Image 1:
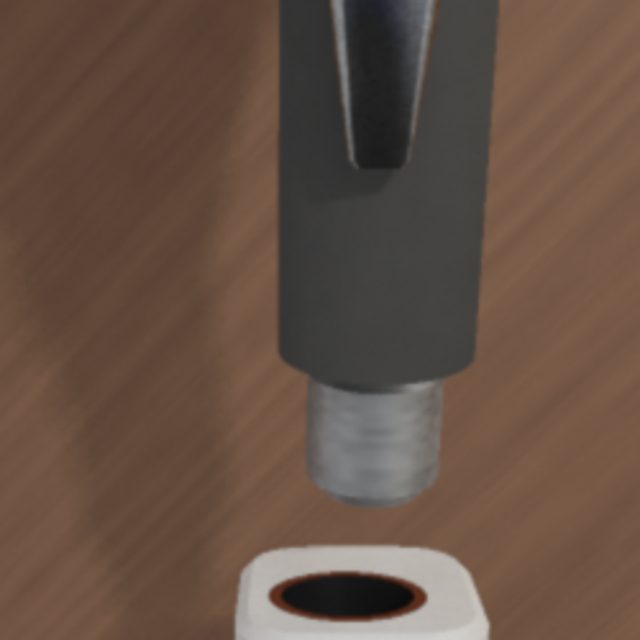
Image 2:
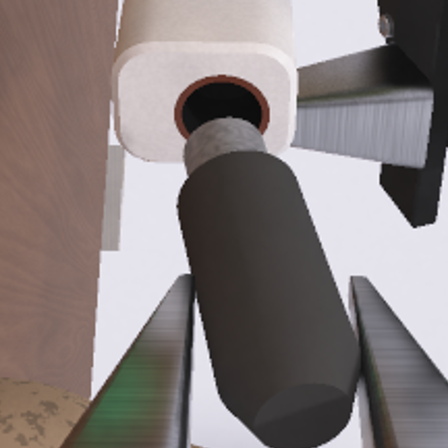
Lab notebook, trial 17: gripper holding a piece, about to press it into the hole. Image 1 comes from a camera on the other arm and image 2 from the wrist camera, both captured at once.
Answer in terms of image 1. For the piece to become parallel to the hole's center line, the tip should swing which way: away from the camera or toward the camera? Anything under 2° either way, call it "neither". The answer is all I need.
toward
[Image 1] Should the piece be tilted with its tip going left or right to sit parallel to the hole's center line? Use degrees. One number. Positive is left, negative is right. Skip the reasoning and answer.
-1
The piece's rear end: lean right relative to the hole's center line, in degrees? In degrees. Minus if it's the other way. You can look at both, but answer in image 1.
1
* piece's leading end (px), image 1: [371, 488]
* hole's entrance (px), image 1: [347, 595]
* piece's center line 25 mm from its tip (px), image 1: [380, 232]
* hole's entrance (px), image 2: [221, 115]
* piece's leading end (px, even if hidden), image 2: [221, 144]
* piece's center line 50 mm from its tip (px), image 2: [293, 387]
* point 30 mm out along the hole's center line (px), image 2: [219, 236]
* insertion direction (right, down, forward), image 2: [0.01, -0.58, 0.82]
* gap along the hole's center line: 11 mm
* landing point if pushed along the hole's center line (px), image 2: [222, 104]
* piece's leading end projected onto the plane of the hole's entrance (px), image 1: [369, 595]
